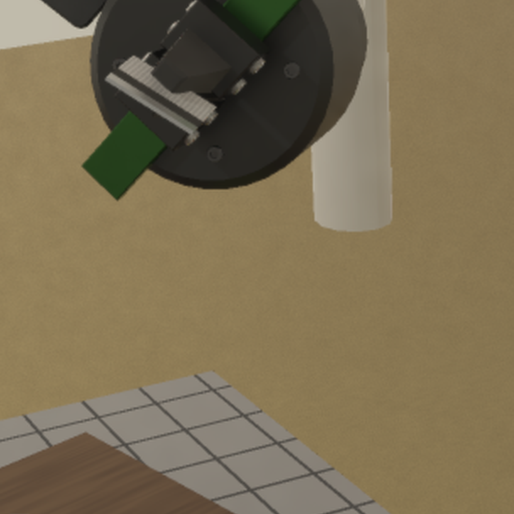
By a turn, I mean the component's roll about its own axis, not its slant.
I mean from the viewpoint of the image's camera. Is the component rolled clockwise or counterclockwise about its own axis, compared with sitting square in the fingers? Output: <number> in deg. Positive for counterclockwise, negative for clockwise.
10

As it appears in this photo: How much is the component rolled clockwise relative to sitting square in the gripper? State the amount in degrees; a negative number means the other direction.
-10

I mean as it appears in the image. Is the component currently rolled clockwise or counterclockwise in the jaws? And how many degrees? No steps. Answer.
10 deg counterclockwise
